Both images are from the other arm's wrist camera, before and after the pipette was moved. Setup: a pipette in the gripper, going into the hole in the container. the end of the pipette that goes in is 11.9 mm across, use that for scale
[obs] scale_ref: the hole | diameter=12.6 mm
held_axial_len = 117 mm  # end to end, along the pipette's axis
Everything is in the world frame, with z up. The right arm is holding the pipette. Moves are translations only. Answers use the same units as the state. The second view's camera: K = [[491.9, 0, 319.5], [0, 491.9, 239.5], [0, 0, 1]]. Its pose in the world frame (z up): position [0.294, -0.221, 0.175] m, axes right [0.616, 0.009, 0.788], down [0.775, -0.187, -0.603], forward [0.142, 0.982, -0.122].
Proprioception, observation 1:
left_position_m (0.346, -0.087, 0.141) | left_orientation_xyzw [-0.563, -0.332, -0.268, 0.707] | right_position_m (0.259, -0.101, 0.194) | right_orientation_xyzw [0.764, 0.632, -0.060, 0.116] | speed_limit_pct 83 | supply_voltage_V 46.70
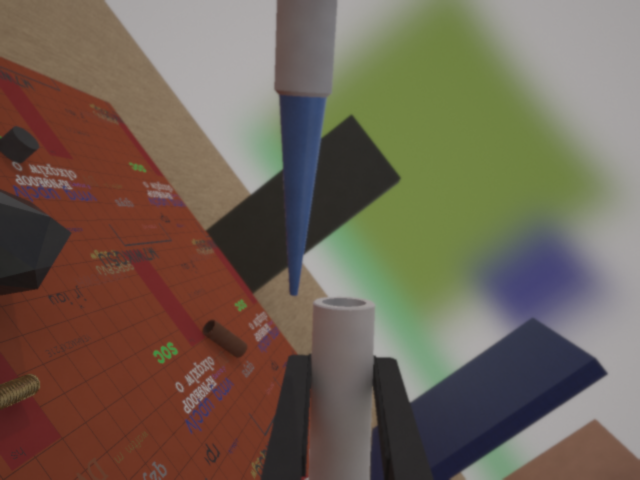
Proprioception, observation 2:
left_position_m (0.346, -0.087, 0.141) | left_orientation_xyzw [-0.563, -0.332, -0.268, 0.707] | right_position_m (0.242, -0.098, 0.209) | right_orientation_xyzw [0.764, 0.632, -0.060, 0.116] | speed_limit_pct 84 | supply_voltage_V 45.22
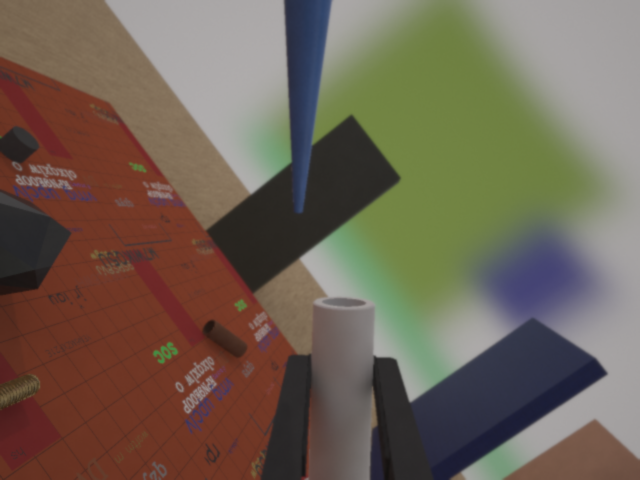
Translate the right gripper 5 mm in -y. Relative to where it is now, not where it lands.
(0.000, -0.005, 0.000)

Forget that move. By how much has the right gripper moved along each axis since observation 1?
(-0.017, 0.003, 0.015)
